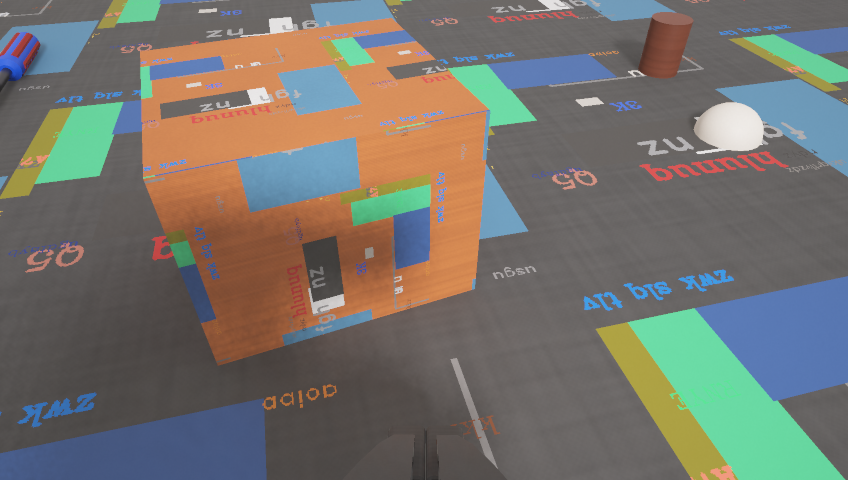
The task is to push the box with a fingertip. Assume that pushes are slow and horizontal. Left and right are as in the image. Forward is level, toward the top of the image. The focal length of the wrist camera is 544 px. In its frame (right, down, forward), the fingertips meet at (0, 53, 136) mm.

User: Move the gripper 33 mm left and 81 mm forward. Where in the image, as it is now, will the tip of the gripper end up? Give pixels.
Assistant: (334, 241)

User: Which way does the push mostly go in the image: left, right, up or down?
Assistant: up

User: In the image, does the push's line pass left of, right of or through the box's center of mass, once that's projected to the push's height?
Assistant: Through it

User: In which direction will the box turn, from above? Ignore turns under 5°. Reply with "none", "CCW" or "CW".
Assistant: none
